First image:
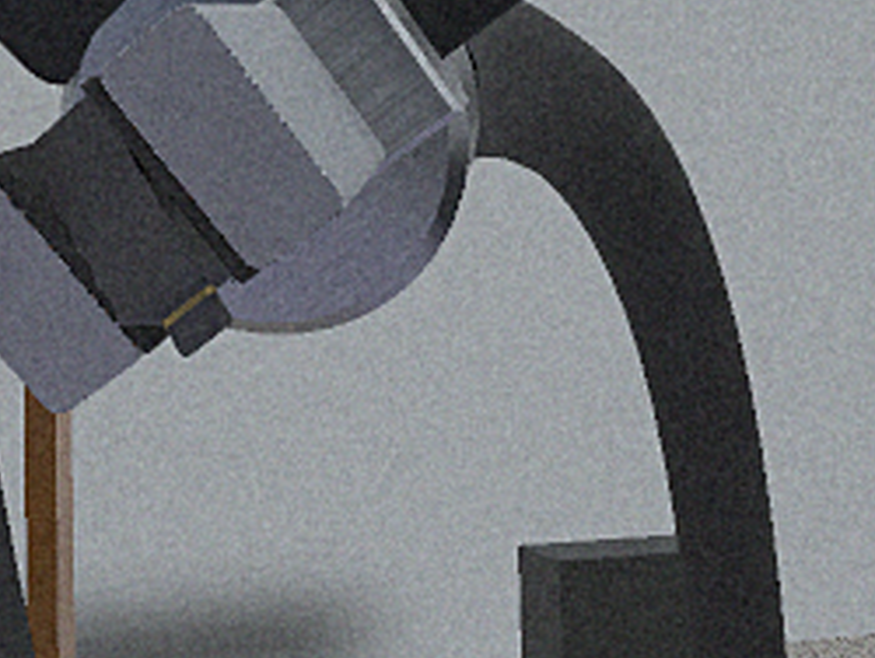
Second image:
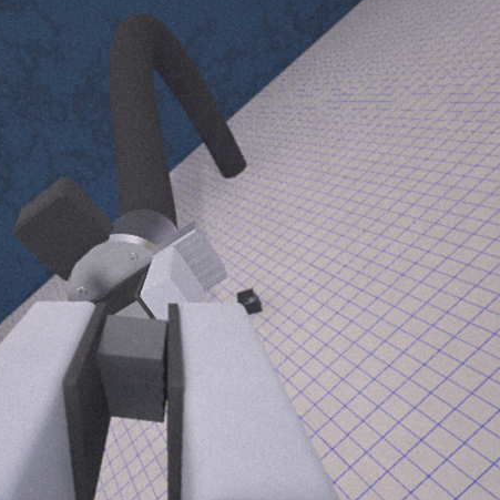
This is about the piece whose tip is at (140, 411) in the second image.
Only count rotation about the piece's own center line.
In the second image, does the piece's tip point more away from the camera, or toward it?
away

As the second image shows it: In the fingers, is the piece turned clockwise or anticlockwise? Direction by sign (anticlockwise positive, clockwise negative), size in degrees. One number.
-6
